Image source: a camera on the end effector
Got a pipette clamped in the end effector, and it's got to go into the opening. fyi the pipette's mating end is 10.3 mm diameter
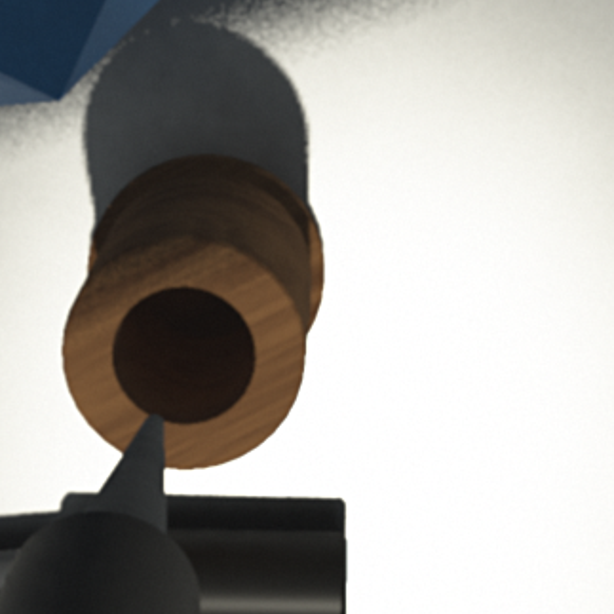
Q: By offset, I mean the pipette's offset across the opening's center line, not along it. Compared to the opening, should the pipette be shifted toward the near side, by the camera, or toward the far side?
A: Toward the far side, 4.5 mm.
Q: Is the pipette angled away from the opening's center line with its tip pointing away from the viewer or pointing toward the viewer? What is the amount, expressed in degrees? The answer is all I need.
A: Toward, 2.5°
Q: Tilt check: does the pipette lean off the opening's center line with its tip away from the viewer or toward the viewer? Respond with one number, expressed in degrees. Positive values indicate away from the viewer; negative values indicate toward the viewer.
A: -2.5
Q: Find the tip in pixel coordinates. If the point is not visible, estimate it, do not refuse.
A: (154, 424)
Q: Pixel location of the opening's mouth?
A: (184, 356)
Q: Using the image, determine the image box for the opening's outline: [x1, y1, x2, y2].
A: [112, 286, 255, 424]
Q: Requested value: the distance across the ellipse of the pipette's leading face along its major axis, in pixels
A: 21 px
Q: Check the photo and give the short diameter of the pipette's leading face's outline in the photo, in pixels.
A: 19 px
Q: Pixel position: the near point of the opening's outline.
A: (203, 289)
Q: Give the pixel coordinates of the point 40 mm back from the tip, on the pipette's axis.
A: (102, 601)
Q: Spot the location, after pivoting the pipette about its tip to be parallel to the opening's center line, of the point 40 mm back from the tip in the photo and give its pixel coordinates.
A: (107, 581)
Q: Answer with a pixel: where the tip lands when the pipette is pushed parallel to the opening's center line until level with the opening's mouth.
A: (185, 319)
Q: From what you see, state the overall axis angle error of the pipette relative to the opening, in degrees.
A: 2.5°
